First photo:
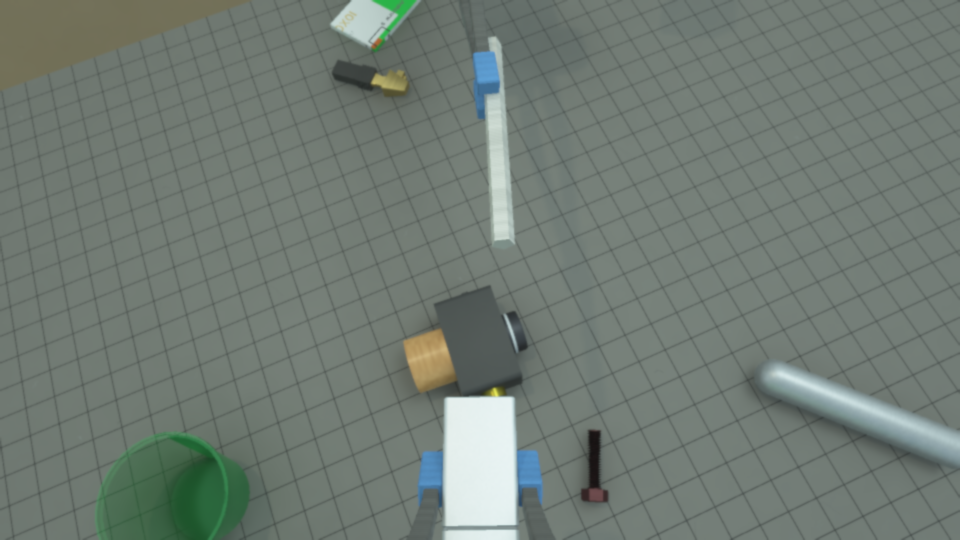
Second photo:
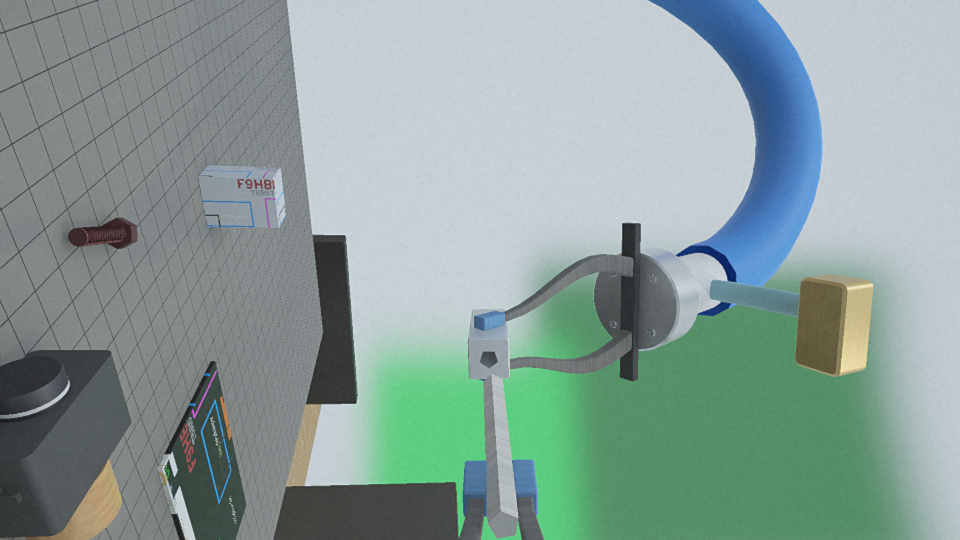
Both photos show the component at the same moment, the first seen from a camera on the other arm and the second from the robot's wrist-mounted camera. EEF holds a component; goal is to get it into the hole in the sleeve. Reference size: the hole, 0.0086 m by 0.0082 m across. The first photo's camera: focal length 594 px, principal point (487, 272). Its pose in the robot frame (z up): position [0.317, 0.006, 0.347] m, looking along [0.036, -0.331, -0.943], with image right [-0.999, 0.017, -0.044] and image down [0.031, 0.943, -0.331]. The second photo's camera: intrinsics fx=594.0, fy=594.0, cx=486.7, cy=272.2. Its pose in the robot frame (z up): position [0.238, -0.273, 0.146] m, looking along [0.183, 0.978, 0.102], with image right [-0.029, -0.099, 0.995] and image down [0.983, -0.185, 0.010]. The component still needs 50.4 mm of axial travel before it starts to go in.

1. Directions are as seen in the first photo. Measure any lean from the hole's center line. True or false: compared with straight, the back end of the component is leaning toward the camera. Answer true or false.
true
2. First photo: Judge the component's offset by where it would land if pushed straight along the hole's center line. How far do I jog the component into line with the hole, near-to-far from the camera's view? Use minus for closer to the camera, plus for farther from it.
+2.0 mm
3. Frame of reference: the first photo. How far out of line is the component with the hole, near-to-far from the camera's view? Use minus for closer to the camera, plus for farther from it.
-2.0 mm
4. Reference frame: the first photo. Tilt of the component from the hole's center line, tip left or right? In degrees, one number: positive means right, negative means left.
2
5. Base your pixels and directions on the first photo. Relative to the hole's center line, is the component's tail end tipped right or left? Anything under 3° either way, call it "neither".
neither
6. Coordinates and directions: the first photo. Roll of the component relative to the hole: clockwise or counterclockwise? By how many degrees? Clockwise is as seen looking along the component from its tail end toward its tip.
Clockwise, 27°
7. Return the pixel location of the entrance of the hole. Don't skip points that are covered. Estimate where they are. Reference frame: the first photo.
(479, 404)
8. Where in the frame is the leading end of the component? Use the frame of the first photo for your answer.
(503, 244)
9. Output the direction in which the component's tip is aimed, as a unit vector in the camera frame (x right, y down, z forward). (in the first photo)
[0.04, 0.91, -0.41]
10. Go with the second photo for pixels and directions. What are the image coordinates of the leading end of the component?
(493, 383)
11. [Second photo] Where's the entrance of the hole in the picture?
(488, 359)
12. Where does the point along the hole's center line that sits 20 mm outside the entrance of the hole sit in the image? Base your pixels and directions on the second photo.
(488, 374)
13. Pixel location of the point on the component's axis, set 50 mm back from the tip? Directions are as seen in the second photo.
(498, 451)
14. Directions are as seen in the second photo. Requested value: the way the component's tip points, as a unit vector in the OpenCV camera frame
[-0.02, -0.21, 0.98]
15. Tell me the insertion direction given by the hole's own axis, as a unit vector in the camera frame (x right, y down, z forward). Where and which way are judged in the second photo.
[0.01, -0.18, 0.98]
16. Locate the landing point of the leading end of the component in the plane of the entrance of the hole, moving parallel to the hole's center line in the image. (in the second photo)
(493, 342)
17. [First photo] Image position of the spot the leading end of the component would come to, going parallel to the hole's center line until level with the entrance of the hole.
(507, 402)
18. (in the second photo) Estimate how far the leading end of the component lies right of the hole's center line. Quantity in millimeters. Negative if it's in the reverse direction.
2.0
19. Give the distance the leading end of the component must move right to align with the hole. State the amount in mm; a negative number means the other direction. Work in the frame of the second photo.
-2.0
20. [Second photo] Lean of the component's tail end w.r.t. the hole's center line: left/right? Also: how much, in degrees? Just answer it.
Right, 2°
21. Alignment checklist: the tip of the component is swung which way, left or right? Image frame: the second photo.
left
